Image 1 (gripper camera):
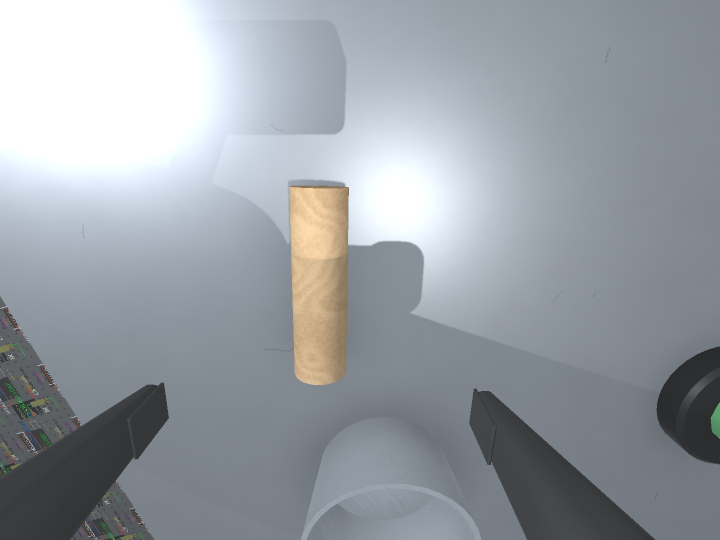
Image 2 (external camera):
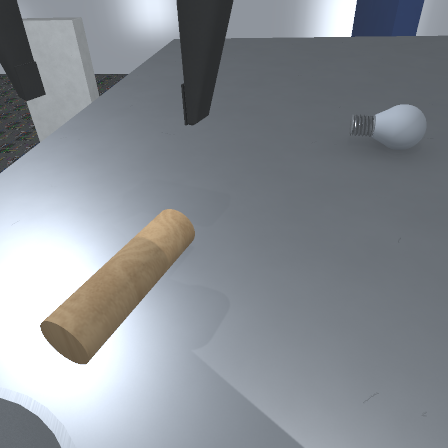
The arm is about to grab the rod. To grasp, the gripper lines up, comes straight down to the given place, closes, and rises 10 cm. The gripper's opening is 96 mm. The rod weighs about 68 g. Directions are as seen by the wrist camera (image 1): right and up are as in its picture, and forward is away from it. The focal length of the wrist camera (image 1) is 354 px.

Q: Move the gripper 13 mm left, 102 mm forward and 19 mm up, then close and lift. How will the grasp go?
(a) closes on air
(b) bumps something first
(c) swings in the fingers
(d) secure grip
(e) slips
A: e
